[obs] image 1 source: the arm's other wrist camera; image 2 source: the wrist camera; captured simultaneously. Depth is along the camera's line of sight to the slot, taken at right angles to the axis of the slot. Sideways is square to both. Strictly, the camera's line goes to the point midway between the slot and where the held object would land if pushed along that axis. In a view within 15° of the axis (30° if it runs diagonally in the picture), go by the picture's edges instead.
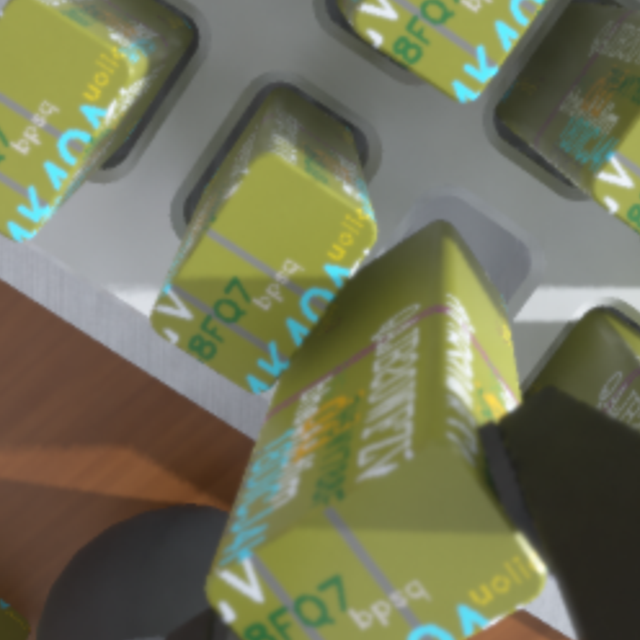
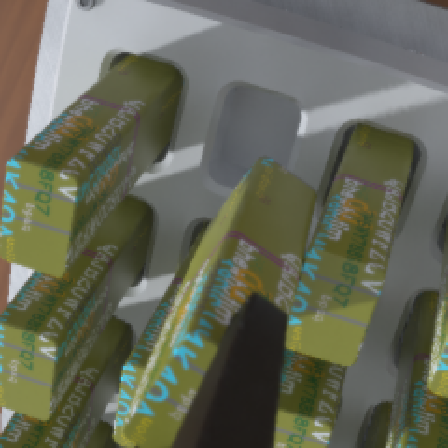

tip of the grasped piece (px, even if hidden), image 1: (404, 310)
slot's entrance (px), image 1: (441, 294)
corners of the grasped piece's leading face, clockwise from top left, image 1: (299, 312), (444, 216), (508, 309), (365, 401)
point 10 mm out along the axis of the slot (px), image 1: (447, 309)
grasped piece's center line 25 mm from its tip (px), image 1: (398, 367)
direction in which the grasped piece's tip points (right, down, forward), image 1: [0.10, -0.34, 0.94]
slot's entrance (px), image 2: (251, 145)
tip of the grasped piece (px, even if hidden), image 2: (261, 212)
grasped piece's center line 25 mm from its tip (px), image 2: (245, 258)
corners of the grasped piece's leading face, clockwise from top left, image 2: (263, 153), (319, 193), (260, 268), (205, 232)
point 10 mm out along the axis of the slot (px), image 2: (242, 160)
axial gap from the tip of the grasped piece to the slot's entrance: 3.37 cm
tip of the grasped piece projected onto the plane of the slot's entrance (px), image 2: (289, 158)
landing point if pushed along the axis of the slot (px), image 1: (389, 258)

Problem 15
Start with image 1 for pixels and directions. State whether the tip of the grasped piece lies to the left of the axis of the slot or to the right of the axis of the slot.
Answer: left

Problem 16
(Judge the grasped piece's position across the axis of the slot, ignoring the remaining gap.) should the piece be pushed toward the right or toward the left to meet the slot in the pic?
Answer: toward the right

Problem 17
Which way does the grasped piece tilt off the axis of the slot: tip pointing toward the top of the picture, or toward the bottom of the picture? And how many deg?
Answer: 1° up

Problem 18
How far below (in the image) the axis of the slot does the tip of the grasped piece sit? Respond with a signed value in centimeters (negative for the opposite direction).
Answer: -0.60

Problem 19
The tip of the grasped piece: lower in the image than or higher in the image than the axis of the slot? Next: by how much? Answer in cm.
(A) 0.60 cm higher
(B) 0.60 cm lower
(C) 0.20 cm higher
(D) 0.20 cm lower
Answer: A

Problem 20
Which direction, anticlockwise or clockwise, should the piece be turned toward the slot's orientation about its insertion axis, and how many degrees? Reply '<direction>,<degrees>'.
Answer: anticlockwise,20

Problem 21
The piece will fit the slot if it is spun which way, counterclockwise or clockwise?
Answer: counterclockwise

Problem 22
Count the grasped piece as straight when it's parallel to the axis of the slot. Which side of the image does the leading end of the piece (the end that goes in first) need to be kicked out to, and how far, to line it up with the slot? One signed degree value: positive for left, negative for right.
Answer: 6°

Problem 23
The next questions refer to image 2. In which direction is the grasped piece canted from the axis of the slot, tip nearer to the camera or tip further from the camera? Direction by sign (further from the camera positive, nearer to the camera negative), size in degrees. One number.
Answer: 5

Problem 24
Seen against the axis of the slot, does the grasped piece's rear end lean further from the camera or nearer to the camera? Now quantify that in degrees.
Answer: 5° nearer
